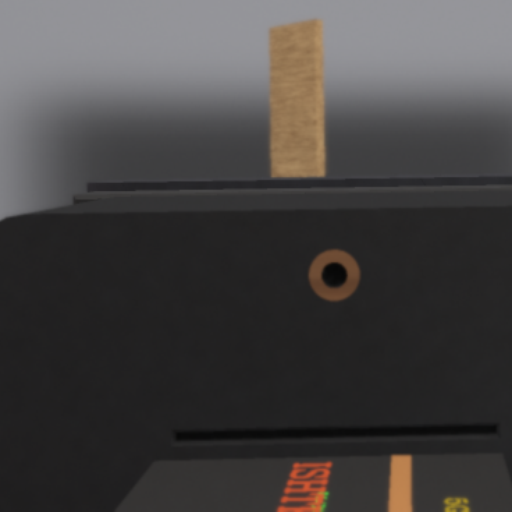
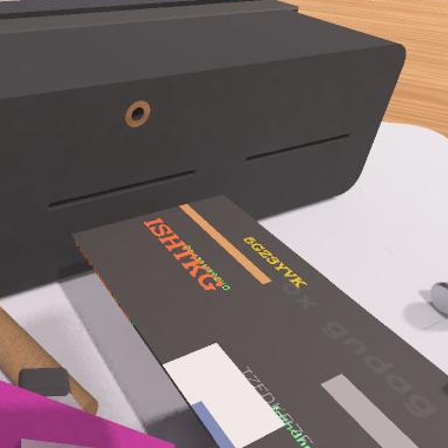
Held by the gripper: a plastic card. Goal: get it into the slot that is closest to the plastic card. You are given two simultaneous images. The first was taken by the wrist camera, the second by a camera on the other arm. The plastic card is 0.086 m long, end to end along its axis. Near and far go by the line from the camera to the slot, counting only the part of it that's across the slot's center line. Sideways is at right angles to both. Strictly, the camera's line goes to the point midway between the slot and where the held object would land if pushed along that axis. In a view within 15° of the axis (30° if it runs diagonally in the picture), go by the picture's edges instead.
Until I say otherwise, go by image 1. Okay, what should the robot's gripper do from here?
It's lined up and straight, so guide it straight in.
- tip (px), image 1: (329, 459)
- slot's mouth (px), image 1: (336, 434)
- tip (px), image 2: (151, 213)
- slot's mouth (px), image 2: (126, 188)
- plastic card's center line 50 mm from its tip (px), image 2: (289, 355)
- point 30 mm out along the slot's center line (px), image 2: (187, 250)
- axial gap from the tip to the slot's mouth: 14 mm
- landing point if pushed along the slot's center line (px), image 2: (126, 188)
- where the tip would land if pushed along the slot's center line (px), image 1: (335, 432)
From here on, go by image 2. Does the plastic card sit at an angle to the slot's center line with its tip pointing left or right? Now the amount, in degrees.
0°
